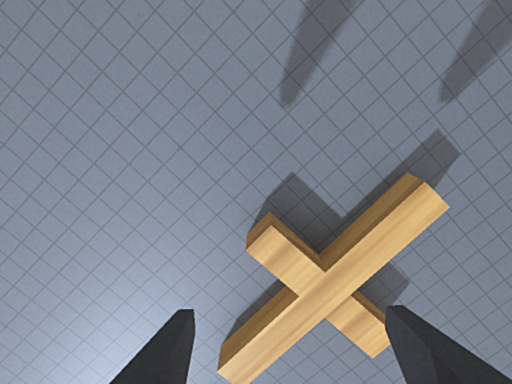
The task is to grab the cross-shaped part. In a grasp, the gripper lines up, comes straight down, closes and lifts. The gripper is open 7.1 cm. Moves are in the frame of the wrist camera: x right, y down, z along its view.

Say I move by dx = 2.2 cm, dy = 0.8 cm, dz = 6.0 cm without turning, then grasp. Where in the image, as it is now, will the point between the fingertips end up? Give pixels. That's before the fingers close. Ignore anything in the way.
(319, 292)

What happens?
It's held firmly, and lifts cleanly.
